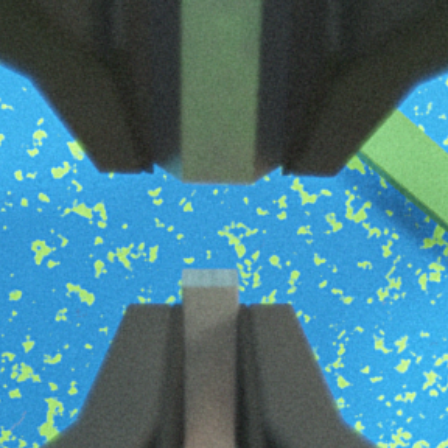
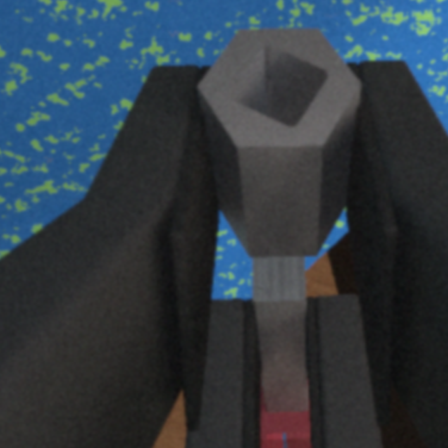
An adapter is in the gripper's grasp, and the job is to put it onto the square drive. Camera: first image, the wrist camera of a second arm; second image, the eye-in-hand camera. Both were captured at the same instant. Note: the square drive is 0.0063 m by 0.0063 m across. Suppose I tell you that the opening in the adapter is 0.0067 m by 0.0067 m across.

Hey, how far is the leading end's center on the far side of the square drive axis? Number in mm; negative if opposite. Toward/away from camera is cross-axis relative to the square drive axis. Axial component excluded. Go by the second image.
2.1
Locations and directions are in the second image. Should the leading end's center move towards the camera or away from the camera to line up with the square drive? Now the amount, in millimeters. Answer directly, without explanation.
towards, 2.1 mm
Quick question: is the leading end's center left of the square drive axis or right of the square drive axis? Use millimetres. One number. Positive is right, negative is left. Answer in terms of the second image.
0.9
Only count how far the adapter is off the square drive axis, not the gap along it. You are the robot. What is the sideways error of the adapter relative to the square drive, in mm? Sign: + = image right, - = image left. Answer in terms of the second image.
+0.9 mm
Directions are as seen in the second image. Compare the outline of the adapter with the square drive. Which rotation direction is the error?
Clockwise
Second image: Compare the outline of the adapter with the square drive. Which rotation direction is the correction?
Counterclockwise
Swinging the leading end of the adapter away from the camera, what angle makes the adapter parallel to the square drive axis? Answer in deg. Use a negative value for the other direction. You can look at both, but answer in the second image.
-8
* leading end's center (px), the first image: (217, 165)
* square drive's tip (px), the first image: (210, 277)
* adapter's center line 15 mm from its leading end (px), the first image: (220, 17)
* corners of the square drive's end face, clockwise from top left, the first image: (182, 268), (237, 268), (238, 286), (181, 286)
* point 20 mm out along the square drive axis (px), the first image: (210, 91)
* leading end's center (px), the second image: (282, 205)
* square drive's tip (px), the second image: (278, 277)
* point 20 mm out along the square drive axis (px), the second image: (272, 179)
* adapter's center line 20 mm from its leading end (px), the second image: (280, 107)
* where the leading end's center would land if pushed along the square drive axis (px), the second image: (285, 261)
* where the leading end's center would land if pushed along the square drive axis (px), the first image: (217, 271)
